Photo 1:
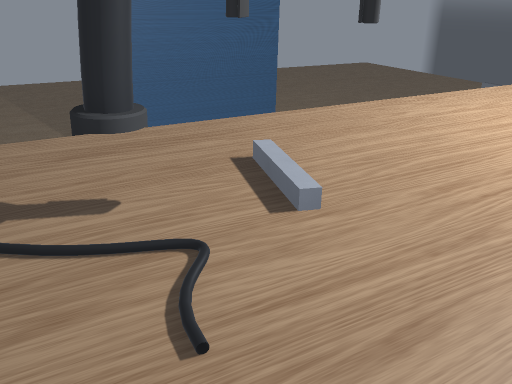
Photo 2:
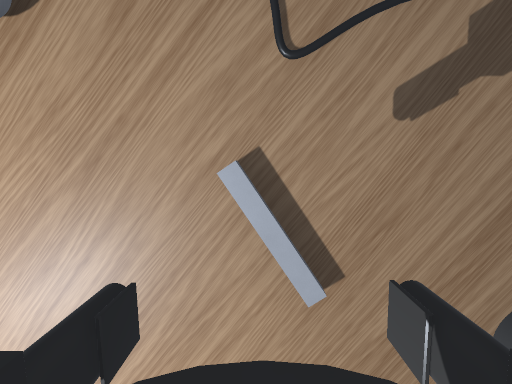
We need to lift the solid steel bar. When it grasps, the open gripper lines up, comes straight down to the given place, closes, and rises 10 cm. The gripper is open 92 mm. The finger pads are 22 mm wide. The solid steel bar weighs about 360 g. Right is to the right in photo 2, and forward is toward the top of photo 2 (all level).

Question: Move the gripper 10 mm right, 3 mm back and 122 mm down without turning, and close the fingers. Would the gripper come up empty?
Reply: No
